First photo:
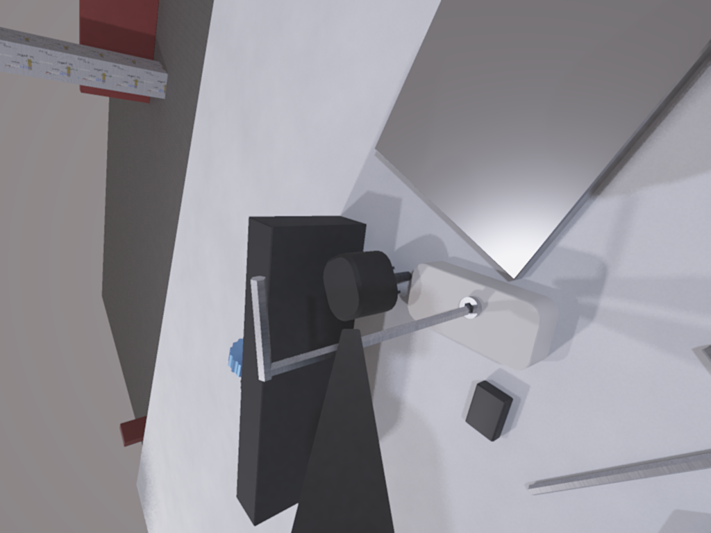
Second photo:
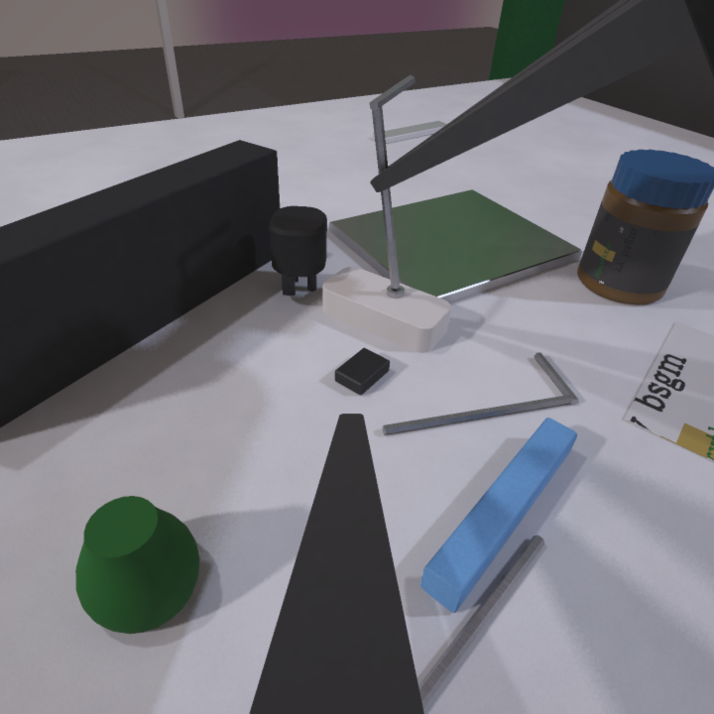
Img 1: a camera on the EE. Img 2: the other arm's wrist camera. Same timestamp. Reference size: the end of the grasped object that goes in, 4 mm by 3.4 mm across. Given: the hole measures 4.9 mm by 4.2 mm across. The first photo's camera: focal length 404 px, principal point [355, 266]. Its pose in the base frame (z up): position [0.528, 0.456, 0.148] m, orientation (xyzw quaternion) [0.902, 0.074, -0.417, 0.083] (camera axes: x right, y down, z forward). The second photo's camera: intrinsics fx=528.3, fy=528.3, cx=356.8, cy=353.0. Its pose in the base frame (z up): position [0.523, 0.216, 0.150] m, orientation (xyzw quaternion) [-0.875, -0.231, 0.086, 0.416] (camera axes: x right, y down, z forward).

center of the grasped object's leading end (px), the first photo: [465, 310]
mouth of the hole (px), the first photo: [468, 307]
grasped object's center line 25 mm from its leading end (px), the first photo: [415, 325]
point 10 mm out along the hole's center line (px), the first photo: [452, 312]
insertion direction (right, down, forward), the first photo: [0.76, -0.09, 0.64]
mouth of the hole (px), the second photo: [395, 289]
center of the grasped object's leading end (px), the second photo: [395, 286]
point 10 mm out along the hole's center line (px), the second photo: [397, 270]
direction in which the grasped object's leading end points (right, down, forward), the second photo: [0.13, 0.75, 0.65]
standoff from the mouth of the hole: 1.7 mm
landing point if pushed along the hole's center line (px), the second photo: [395, 289]
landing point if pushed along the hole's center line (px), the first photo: [468, 309]
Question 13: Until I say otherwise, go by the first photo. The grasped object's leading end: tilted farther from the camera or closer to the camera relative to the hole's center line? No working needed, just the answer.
closer
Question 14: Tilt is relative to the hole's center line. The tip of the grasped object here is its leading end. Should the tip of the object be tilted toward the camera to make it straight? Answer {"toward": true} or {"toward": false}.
{"toward": false}
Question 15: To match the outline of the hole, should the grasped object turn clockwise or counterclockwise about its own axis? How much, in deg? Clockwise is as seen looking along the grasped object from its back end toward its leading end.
Hard to tell from this view: somewhere between 16.0° clockwise and 12.0° counterclockwise. I'd look again from closer, or from another side.
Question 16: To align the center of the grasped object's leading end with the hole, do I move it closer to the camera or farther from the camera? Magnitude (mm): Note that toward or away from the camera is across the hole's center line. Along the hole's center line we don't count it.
0.3 mm closer
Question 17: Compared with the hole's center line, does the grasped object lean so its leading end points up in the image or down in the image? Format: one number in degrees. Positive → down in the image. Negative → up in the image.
-1.4
